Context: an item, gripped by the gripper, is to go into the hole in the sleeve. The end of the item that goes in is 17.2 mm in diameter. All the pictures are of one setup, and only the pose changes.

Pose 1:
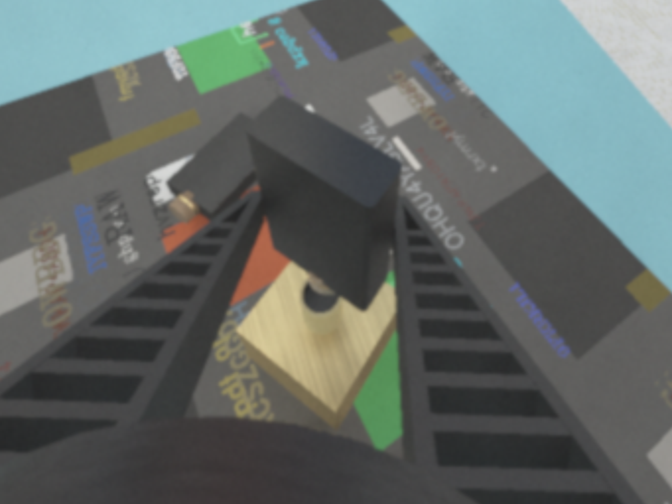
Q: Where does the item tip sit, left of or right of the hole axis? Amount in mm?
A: 4 mm right
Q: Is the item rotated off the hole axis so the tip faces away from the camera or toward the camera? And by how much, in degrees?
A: 0 degrees
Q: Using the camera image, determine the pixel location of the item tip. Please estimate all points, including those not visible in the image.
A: (329,272)
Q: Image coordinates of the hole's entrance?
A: (321,293)

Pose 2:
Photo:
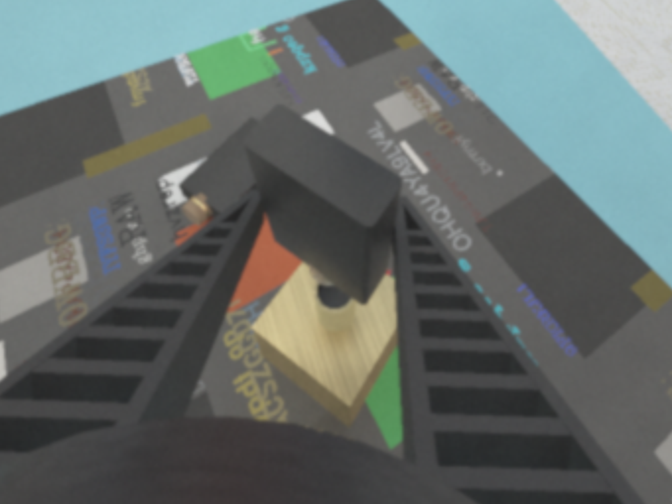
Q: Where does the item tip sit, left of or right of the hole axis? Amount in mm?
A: 1 mm left
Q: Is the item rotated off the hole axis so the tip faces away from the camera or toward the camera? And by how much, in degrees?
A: 7 degrees away
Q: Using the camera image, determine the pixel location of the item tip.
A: (330,262)
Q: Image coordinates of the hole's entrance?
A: (335,290)

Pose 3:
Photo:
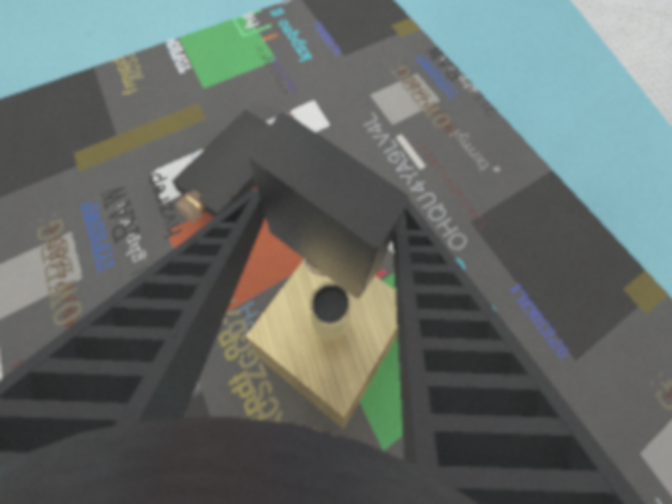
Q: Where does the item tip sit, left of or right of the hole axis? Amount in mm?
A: 2 mm left
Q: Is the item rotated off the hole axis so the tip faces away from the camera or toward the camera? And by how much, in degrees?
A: 8 degrees away
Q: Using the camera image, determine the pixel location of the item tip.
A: (324,253)
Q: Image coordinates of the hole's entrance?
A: (330,303)

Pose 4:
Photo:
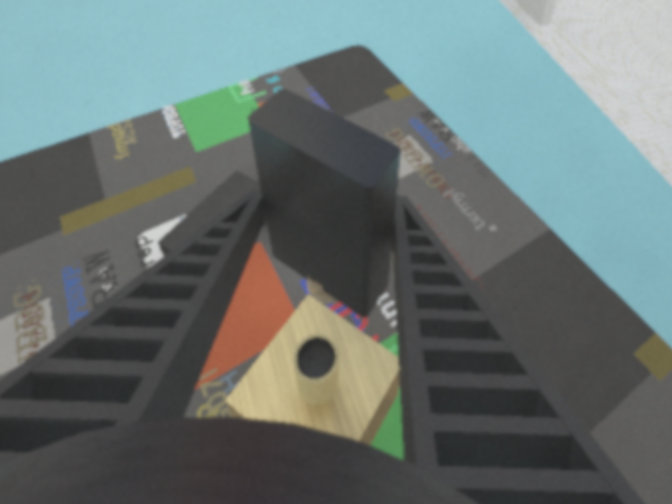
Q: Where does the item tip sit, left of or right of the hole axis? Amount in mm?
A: 7 mm right
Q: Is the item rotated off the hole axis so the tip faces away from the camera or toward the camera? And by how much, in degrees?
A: 2 degrees away
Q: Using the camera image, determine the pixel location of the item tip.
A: (329,281)
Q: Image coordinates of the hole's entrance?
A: (316,357)

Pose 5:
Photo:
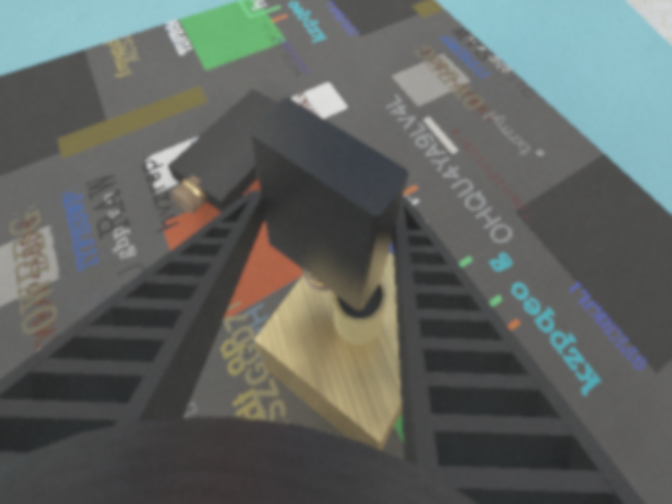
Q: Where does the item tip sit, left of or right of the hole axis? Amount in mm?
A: 13 mm left
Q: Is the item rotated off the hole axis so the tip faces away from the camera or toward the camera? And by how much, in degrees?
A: 2 degrees away
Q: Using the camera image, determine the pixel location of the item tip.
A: (324,268)
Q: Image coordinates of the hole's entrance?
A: (359,294)

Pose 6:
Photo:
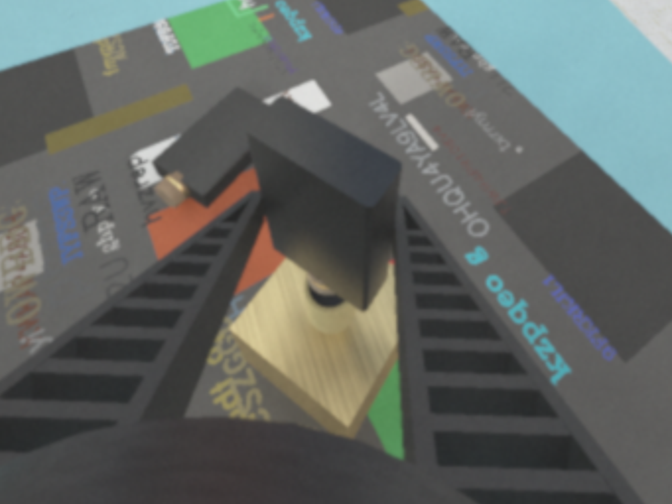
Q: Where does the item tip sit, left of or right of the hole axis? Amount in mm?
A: 0 mm
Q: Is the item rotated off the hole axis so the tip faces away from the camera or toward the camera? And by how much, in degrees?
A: 0 degrees
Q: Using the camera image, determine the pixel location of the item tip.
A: (329,272)
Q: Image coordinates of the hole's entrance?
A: (330,284)

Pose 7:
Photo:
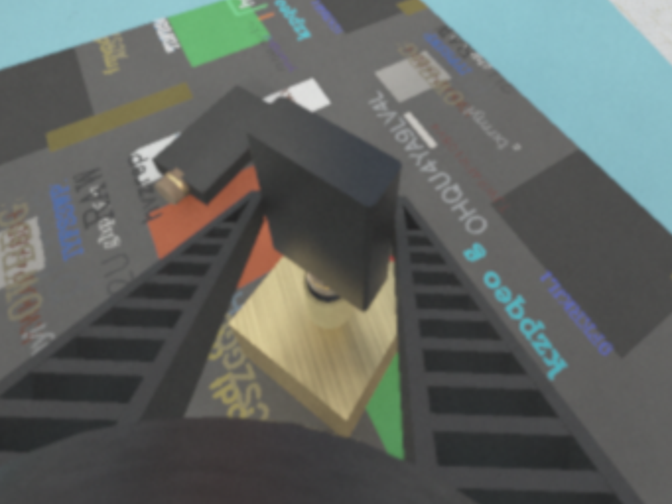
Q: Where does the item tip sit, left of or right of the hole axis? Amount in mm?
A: 1 mm right
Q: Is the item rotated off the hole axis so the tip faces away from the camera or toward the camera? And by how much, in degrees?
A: 0 degrees
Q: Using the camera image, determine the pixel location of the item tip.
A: (330,272)
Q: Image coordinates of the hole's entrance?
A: (328,279)

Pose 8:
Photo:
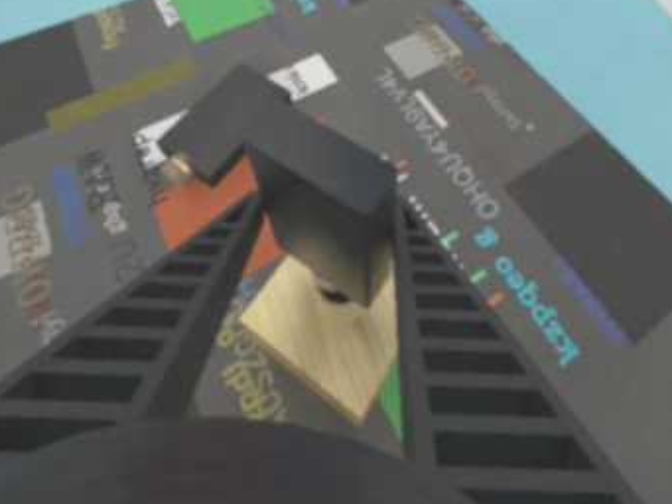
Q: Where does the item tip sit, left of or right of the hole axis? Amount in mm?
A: 3 mm left
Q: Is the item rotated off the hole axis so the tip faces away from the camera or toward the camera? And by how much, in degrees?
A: 3 degrees toward
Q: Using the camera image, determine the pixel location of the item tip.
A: (333,268)
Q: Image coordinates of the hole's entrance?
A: (341,279)
